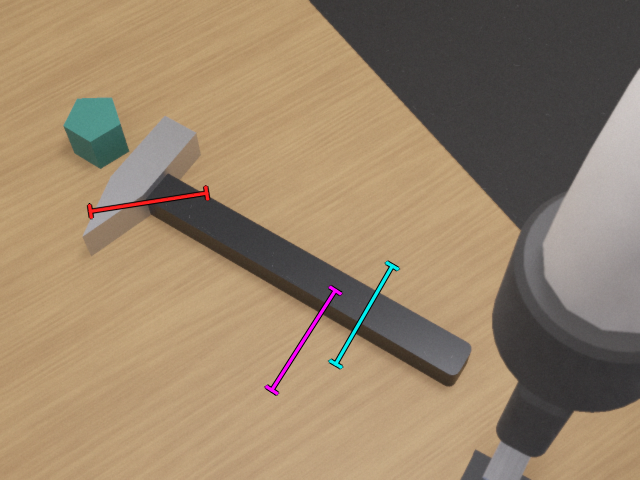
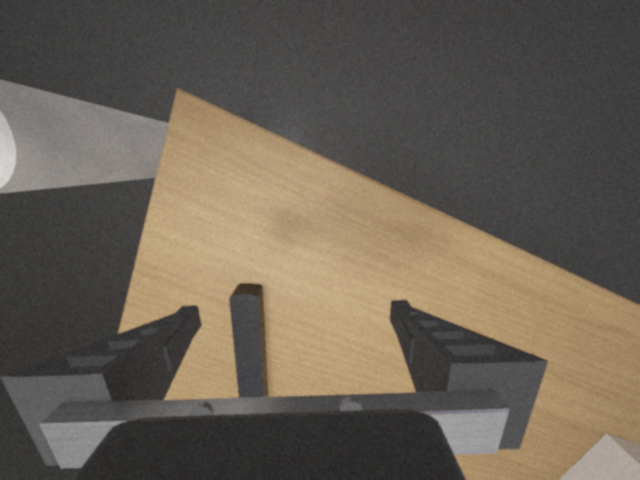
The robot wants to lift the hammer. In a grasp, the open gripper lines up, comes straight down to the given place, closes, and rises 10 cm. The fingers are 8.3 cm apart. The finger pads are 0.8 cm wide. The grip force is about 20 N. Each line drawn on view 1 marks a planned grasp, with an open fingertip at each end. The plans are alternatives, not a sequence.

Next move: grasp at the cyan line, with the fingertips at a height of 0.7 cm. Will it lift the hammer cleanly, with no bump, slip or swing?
No

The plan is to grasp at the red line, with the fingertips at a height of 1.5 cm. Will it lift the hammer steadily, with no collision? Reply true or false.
false

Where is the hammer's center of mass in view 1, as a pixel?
(165, 190)
